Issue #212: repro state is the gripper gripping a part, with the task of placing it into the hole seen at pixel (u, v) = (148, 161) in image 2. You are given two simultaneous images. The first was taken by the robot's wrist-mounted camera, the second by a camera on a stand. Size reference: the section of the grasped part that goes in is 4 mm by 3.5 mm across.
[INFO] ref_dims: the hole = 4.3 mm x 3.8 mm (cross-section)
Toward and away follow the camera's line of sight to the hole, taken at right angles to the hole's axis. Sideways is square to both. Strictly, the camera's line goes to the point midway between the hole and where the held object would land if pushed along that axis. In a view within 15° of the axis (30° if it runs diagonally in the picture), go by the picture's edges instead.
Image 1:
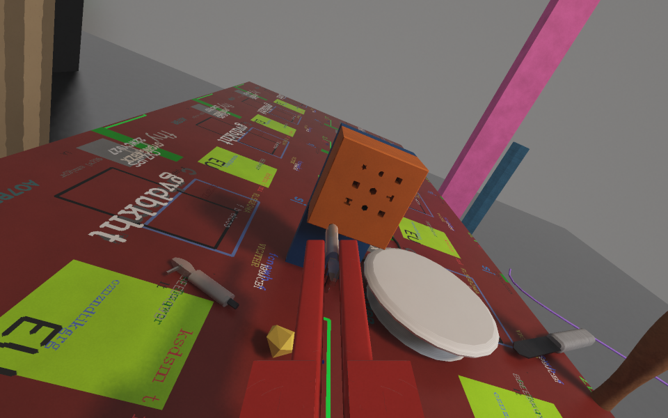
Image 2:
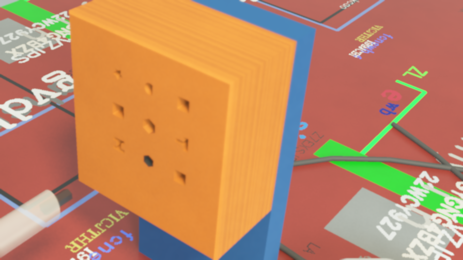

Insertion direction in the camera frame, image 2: [0.58, -0.42, 0.69]
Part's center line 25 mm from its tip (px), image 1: (331, 248)
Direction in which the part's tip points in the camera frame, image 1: [-0.01, -0.42, 0.91]
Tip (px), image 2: (68, 193)
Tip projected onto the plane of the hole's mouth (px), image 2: (104, 169)
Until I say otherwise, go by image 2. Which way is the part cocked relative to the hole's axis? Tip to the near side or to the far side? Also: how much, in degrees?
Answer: 0°
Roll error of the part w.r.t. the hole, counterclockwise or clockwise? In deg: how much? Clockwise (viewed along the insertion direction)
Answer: Unclear from this view: probably between 7° clockwise and 21° counterclockwise. I'd look again from closer, or from another side.
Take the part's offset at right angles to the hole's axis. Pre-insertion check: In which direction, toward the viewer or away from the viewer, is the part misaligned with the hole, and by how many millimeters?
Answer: Away from the viewer, 21.6 mm
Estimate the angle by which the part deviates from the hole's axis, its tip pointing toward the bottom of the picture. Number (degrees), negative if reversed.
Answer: 0
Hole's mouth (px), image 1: (364, 207)
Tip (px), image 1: (331, 226)
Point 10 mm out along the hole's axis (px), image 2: (125, 177)
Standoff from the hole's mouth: 15.4 mm
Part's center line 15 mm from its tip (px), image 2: (29, 219)
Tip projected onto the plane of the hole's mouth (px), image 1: (331, 214)
